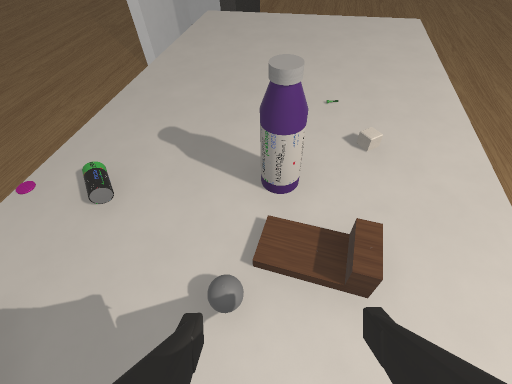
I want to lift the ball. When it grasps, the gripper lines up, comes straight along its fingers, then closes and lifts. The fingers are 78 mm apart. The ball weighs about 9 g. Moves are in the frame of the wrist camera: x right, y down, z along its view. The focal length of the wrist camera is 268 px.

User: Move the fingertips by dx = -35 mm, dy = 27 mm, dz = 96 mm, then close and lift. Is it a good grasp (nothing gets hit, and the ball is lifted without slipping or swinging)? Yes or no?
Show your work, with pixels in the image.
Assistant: Open fingertips: (184, 302) and (276, 299)
Their height above the table: 10 mm
Way in: clear.
The fingers overlap it by 15 mm from their tips.
Width at the pads: 30 mm
Once gripped, the pads press on it about 10° from head-on.
Weight: about 9 g
Center of mass: (225, 293)
The pads can hold that.
Answer: Yes

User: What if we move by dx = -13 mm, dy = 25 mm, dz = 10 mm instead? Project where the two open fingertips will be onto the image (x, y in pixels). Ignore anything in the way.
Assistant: (181, 366) and (329, 361)

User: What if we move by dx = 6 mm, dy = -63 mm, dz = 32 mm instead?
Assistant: (223, 199) and (351, 194)

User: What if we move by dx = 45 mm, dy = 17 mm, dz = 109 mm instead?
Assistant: (277, 285) and (364, 283)

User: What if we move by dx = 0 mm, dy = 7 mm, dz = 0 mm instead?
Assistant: (203, 342) and (362, 337)
